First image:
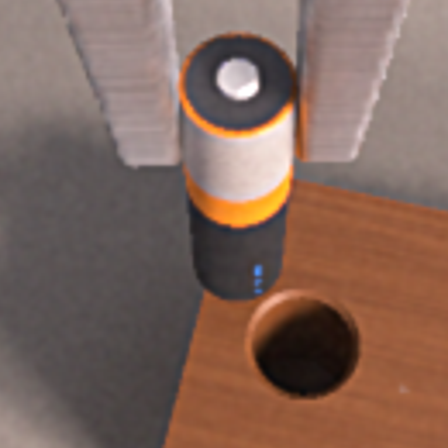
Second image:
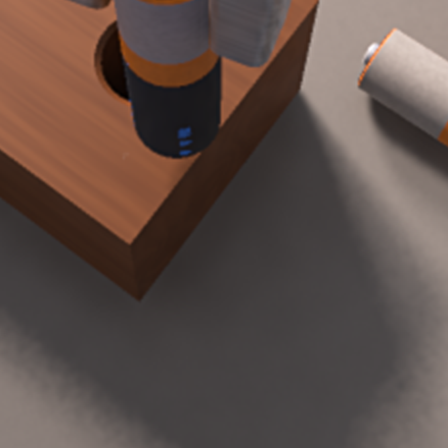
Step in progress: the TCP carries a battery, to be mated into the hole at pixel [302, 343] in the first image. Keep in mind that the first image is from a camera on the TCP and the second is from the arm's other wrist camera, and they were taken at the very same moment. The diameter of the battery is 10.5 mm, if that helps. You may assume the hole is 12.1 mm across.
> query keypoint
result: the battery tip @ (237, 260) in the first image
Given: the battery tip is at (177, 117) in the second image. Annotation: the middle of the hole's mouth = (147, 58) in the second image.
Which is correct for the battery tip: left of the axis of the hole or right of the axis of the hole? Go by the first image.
Left
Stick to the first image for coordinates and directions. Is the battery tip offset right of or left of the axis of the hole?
Left
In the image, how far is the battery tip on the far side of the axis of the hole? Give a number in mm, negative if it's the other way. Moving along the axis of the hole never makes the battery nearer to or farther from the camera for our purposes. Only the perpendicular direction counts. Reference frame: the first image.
7.8
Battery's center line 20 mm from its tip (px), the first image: (237, 192)
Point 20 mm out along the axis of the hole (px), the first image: (308, 287)
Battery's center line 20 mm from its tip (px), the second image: (172, 53)
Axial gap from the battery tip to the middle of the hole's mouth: 6.6 mm
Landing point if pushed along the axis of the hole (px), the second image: (177, 135)
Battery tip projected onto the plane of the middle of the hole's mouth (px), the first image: (238, 279)
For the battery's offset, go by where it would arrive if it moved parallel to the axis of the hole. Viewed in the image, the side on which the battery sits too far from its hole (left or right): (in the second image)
Right
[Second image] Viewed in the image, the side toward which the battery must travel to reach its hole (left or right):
Left
